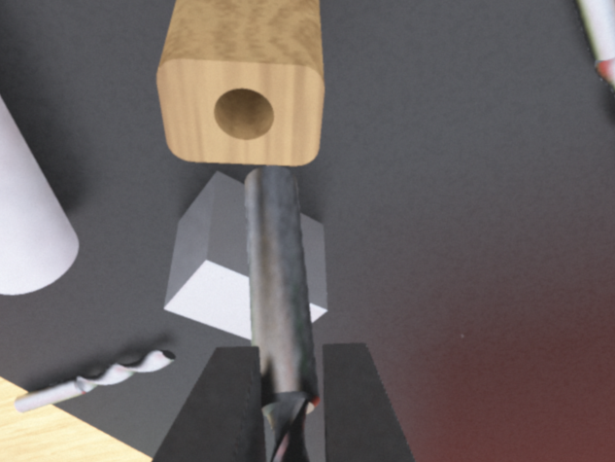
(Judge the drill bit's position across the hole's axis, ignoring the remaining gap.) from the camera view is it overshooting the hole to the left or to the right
to the right
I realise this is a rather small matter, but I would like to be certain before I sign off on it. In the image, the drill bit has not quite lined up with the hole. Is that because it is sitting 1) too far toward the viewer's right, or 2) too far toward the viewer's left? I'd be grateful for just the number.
1
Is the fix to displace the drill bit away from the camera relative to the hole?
No
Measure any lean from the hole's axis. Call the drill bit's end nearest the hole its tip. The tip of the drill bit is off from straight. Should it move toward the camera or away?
away
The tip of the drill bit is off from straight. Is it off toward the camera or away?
toward
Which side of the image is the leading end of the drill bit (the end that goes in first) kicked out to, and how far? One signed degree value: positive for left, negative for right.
5°
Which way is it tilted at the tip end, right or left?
left
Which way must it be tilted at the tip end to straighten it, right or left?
right
